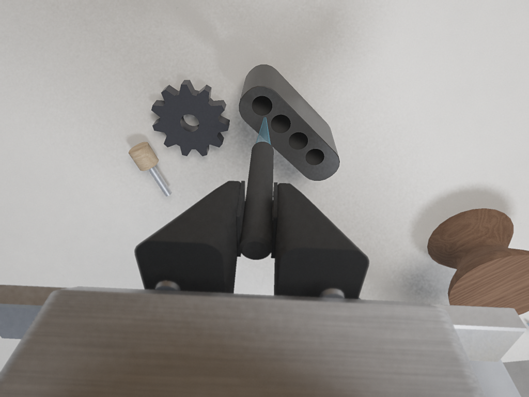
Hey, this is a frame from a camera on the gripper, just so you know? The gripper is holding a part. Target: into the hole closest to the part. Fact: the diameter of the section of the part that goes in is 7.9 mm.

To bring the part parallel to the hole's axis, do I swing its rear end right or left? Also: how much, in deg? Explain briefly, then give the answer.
Tip at [265, 118]
50 mm back along its center line: [261, 168]
If it were straight, that would be at [261, 168]
The difference has a component of 0.0 px right
At about 2.49 px/mm, that's 0.0 / 2.49 = 0.0 mm
Its rear end leans asin(0.0 / 50) = 0° that way
Answer: 0°
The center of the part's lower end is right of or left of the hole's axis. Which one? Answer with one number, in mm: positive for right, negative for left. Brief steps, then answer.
Tip at [265, 118], hole at [262, 105]
Gap along the axis ≈ 6.5 mm
Pushed straight in, it lands at [265, 113]
Its miss has a component of 3.9 px right
Scale that way ≈ 1.88 px/mm
Offset = 3.9 / 1.88 = 2.1 mm
Answer: +2.1
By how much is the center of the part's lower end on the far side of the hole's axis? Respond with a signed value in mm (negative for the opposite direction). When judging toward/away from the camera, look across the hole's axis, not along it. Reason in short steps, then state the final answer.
Tip at [265, 118], hole at [262, 105]
Gap along the axis ≈ 6.5 mm
Pushed straight in, it lands at [265, 113]
Its miss has a component of 7.4 px away from the camera
Scale that way ≈ 1.8 px/mm
Offset = 7.4 / 1.8 = 4.1 mm
Answer: +4.1
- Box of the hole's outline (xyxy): [251, 95, 272, 115]
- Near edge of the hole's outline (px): [262, 95]
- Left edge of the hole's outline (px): [251, 105]
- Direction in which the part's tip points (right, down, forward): [0.03, -0.59, 0.80]
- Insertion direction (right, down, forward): [0.03, -0.59, 0.80]
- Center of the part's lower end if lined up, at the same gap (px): [261, 110]
